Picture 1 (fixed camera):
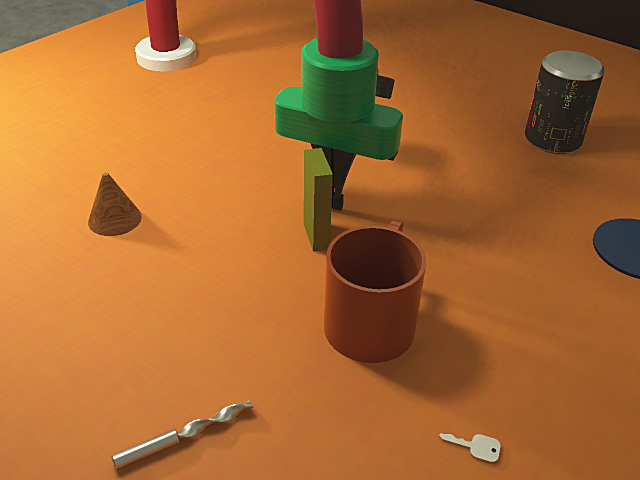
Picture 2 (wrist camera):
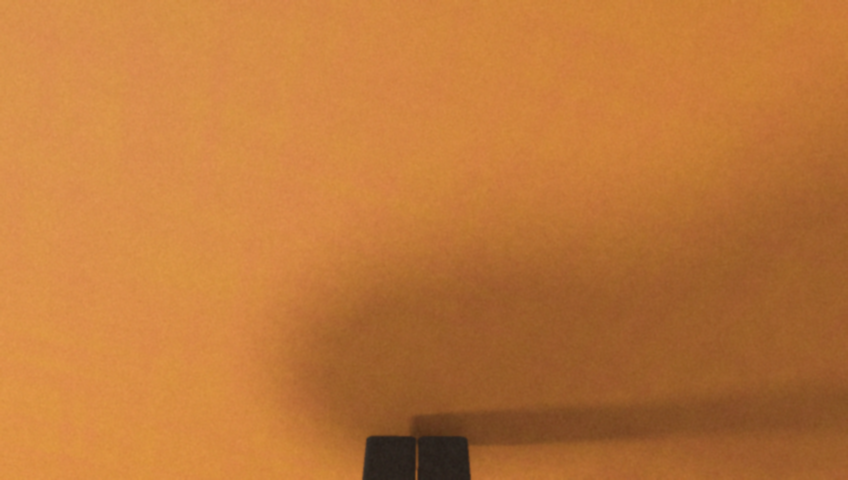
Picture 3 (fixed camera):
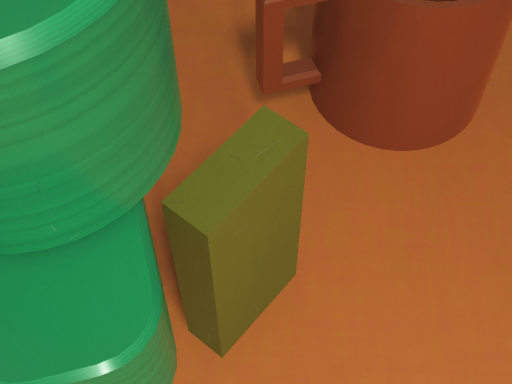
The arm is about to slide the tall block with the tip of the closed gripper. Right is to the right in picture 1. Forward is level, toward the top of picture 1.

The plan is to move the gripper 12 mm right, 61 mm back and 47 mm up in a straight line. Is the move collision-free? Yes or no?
No
